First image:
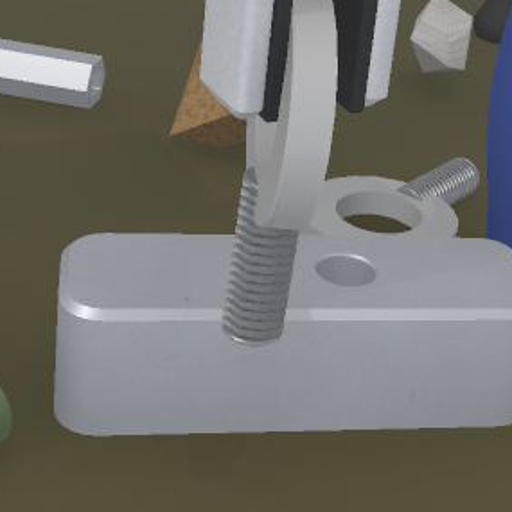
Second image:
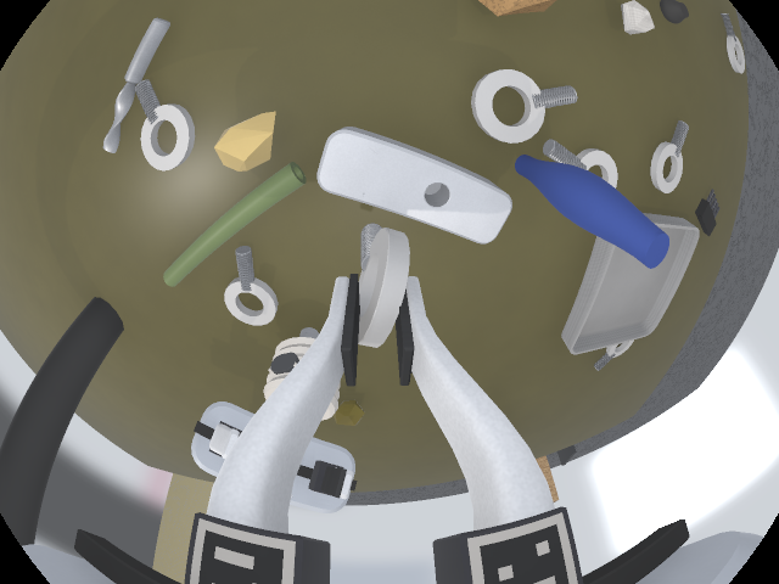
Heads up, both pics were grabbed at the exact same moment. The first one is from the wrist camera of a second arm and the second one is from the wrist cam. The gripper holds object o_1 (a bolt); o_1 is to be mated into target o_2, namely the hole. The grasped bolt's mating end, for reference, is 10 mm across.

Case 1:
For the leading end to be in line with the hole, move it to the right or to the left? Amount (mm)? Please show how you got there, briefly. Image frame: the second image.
Leading end at [372, 233], hole at [437, 195]
Gap along the axis ≈ 3.6 mm
Pushed straight in, it lands at [372, 229]
Its miss has a component of 71.5 px to the left
Scale that way ≈ 2.34 px/mm
Offset = 71.5 / 2.34 = 30.6 mm
=> Right, 30.6 mm

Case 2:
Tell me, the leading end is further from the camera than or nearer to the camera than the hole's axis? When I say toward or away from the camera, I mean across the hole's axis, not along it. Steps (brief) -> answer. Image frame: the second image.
The second image: leading end at [372, 233], hole at [437, 195]
The first image: leading end at [251, 329], hole at [346, 269]
Let g be the gap along the axis, d the offset away from the second image's camera, and s the offset to the right in the second image
s ≈ -30.5 mm
In the second image it looks -1.3 mm out along the axis: 0.35 g + 0.87 d + 0.34 s = -1.3
In the first image it looks -11.3 mm out along the axis: 0.87 g - 0.33 d + 0.38 s = -11.3
Solving: g = 3.7 mm, d = 8.9 mm
=> Further

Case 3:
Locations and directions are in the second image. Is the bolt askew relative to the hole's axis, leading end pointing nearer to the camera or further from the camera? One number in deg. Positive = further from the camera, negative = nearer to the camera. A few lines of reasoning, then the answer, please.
Leading end at [372, 233]
50 mm back along its center line: [378, 311]
If it were straight, that would be at [370, 310]
The difference has a component of 2.4 px further from the camera
At about 2.79 px/mm, that's 2.4 / 2.79 = 0.9 mm
Its tail end leans asin(0.9 / 50) = 1° that way, so its leading end points nearer to the camera
=> -1
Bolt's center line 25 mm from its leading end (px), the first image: [274, 187]
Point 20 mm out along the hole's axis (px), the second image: [448, 212]
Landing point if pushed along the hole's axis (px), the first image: [249, 349]

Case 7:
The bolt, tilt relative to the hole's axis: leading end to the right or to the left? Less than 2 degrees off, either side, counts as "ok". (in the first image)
Left

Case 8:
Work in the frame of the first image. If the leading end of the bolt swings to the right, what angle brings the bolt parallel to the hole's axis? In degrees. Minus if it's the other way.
2
